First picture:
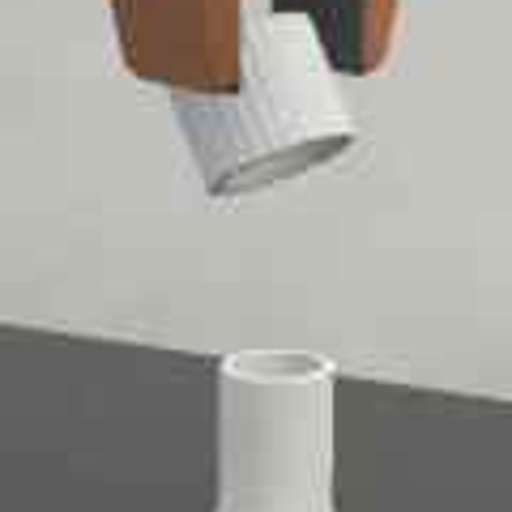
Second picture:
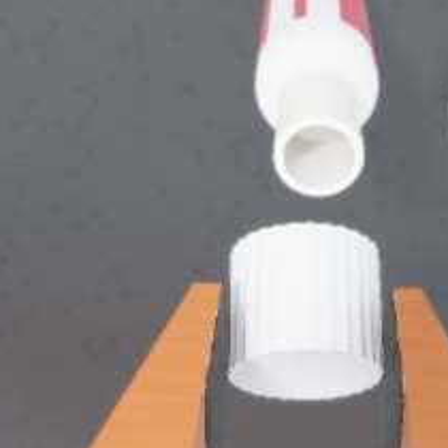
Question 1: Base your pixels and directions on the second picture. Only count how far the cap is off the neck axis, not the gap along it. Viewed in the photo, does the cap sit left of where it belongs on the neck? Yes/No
Yes
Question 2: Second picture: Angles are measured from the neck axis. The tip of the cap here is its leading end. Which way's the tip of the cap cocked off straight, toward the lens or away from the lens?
Toward
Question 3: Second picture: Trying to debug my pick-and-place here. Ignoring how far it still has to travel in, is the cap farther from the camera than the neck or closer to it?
Farther
